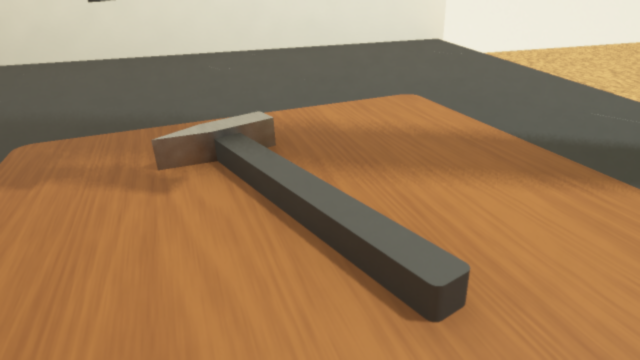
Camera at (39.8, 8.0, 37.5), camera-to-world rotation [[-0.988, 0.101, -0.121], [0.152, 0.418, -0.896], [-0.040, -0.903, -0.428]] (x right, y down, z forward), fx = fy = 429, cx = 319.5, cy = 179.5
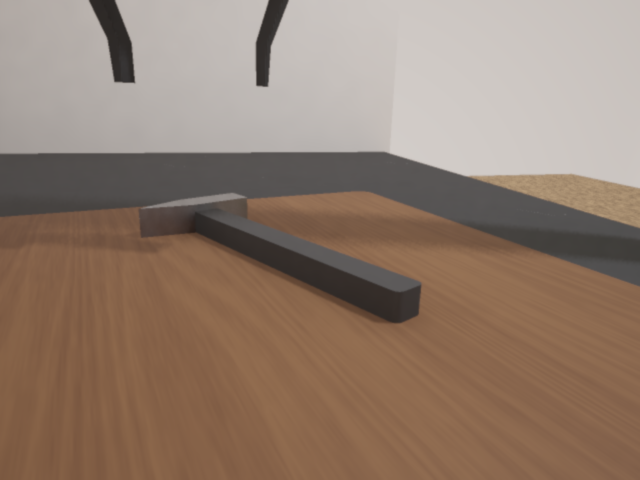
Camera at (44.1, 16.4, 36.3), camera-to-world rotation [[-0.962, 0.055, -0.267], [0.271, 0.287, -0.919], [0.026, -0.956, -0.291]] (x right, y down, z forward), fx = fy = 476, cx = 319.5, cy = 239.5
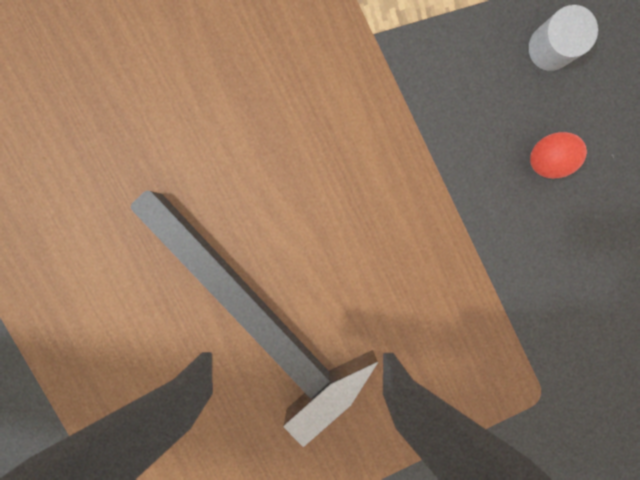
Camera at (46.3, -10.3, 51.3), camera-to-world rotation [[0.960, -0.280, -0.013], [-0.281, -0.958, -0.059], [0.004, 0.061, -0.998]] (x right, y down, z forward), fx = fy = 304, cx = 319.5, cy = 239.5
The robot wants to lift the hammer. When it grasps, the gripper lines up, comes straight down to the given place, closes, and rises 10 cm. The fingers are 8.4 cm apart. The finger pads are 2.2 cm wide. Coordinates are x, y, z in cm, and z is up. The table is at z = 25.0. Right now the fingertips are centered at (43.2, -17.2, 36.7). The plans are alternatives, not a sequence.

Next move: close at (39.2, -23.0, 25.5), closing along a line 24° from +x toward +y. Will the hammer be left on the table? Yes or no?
No

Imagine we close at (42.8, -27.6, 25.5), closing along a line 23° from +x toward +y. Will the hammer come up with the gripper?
No

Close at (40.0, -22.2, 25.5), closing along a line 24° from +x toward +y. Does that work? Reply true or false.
true

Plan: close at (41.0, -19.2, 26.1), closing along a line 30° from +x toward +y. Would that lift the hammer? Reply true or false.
true

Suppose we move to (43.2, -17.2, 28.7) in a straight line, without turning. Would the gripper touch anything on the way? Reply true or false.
false
